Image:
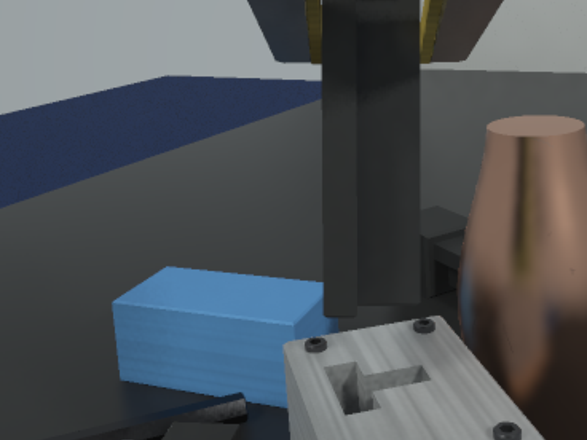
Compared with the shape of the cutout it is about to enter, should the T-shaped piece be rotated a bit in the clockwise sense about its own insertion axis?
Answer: No

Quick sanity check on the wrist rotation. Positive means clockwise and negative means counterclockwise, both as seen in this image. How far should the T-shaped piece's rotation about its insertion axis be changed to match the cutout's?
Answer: -13°

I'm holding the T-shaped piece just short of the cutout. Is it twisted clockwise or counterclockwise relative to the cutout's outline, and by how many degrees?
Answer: Clockwise, 13 degrees.

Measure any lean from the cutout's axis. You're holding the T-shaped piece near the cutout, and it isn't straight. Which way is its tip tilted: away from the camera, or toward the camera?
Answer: toward

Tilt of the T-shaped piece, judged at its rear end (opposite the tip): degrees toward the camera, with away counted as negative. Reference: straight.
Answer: -4°

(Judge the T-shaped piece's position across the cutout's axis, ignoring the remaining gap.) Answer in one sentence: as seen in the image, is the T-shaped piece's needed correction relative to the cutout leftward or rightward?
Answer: Its needed correction is rightward.

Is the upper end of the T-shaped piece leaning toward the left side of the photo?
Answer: No
